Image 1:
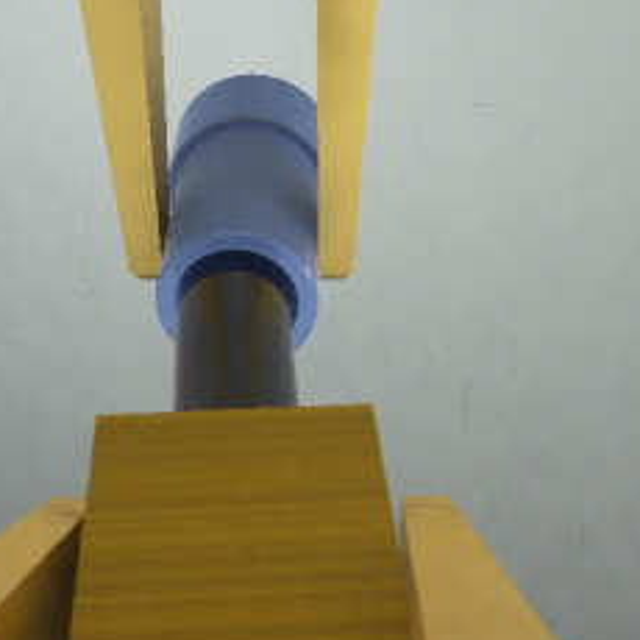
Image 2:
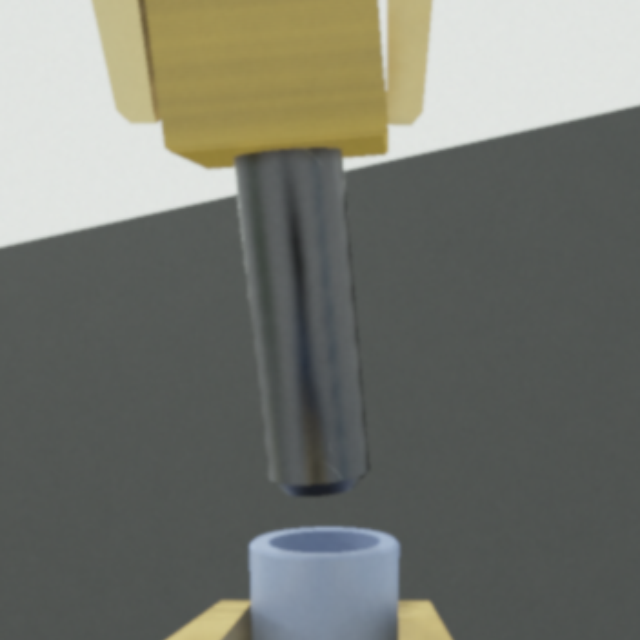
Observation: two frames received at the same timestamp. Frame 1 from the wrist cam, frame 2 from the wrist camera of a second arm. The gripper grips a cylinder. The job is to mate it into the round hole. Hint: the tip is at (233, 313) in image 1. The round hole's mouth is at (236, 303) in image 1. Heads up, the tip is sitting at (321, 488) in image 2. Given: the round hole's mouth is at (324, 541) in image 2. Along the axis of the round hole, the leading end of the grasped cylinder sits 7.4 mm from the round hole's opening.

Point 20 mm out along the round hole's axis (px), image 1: (225, 402)
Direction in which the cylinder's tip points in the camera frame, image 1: [-0.09, -0.47, 0.88]
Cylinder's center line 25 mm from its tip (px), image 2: (300, 284)
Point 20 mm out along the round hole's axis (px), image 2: (323, 385)
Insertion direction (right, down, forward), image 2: [0.00, 0.99, 0.16]
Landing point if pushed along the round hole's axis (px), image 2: (321, 546)
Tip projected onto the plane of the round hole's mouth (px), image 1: (237, 280)
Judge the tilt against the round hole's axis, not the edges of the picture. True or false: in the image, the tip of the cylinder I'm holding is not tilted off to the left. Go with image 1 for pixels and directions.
False
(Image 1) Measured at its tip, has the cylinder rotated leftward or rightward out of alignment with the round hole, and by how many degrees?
Leftward, 4°
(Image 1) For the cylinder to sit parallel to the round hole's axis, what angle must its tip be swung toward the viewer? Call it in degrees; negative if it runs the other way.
5
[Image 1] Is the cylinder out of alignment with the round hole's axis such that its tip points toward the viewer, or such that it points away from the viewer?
Away
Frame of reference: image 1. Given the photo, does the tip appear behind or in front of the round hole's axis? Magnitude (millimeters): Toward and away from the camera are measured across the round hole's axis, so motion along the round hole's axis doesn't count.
3.2 mm in front
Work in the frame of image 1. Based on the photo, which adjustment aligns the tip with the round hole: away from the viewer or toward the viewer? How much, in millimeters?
3.2 mm away
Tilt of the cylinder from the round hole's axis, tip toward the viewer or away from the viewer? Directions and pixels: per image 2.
Away
